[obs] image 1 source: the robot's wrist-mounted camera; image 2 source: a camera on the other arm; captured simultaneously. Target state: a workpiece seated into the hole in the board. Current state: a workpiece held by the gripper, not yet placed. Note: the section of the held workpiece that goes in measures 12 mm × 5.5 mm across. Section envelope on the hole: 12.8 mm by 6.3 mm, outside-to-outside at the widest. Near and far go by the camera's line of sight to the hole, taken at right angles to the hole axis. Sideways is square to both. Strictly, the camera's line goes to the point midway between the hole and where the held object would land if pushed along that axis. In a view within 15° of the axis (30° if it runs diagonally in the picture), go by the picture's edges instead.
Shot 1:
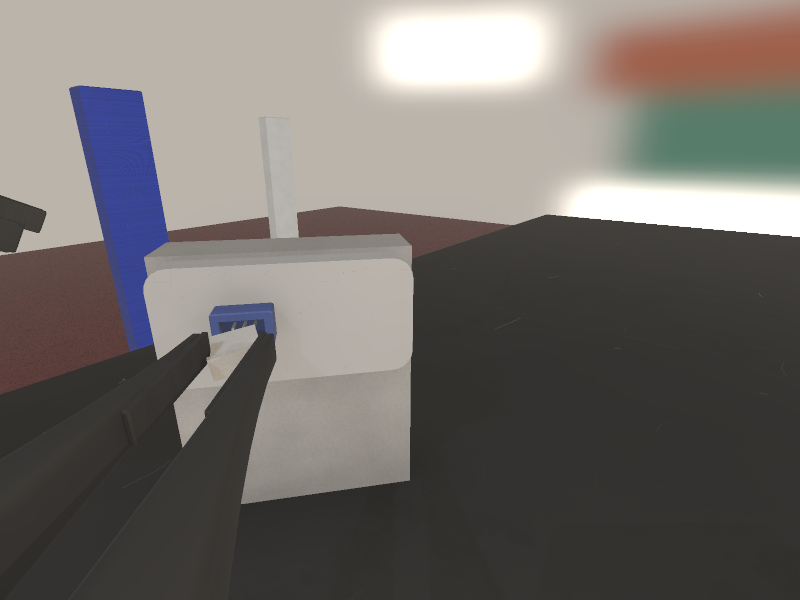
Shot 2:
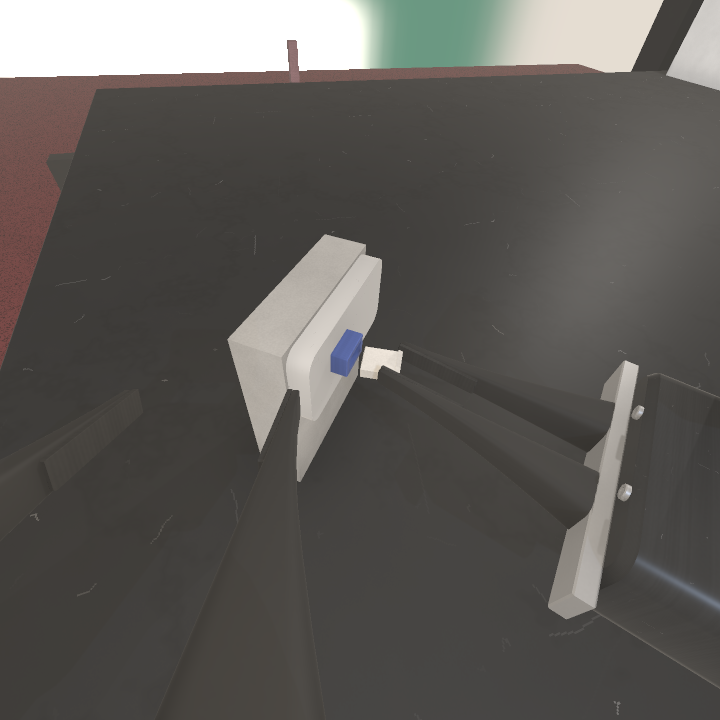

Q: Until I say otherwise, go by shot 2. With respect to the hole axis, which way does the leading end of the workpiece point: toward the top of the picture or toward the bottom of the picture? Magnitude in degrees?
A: down, 9 degrees

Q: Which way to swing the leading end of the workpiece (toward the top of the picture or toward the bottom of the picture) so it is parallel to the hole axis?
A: up

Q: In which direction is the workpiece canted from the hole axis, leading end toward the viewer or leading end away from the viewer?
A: toward

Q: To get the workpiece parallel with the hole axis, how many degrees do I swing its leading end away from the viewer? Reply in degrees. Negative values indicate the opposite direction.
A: 7

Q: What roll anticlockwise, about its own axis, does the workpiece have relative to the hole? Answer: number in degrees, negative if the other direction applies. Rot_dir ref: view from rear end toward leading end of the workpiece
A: 9

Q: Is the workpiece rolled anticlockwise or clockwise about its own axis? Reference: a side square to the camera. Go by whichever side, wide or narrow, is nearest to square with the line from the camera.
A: clockwise

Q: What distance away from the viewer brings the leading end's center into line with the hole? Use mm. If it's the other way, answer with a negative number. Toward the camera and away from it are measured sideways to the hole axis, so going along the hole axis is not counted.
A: 0

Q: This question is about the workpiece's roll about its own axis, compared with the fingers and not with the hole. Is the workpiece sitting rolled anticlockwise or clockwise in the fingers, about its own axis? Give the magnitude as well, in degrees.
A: anticlockwise, 9 degrees
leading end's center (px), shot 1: (235, 338)
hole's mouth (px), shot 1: (242, 330)
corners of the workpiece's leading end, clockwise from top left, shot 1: (210, 336), (254, 323), (259, 340), (216, 353)
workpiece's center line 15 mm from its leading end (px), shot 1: (238, 360)
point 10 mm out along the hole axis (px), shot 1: (237, 345)
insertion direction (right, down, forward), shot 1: [-0.19, -0.33, 0.93]
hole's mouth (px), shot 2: (355, 355)
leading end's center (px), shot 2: (362, 361)
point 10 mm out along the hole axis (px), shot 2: (377, 362)
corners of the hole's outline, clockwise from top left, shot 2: (361, 340), (360, 350), (349, 370), (349, 360)
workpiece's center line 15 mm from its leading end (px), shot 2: (397, 366)
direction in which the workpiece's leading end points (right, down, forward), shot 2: [-0.98, -0.15, 0.10]
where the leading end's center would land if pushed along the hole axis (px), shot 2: (353, 358)
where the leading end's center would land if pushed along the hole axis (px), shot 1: (237, 333)
